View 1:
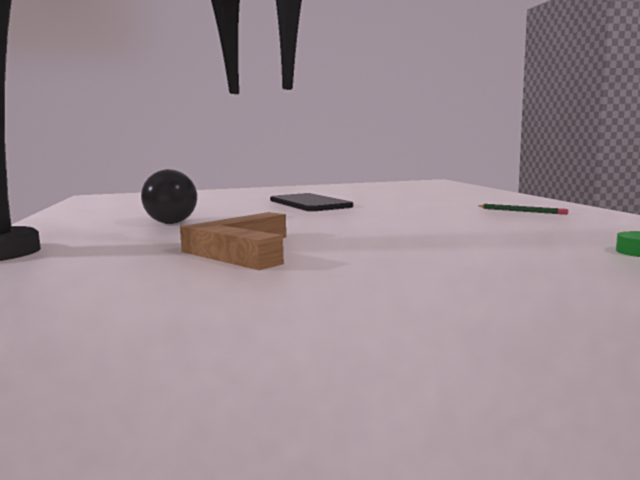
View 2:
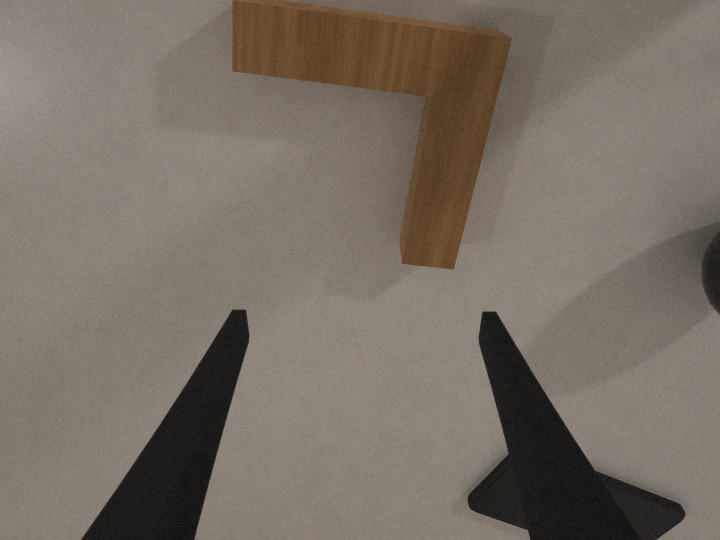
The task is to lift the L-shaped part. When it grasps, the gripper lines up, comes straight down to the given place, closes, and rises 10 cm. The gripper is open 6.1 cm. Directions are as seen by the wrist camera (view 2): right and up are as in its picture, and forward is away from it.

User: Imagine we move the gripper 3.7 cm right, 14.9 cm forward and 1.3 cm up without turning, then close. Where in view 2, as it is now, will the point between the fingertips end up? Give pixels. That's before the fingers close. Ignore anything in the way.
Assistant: (431, 271)

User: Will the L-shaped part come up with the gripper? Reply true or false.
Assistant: false

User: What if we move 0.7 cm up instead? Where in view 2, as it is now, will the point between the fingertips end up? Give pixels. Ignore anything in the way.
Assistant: (365, 295)

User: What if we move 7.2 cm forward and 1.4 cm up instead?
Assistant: (362, 271)

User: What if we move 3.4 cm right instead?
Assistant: (492, 324)

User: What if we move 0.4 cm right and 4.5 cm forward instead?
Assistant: (375, 310)

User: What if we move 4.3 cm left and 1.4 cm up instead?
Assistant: (199, 271)

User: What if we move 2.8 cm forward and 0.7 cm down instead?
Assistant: (363, 335)

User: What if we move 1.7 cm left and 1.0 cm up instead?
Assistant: (297, 285)
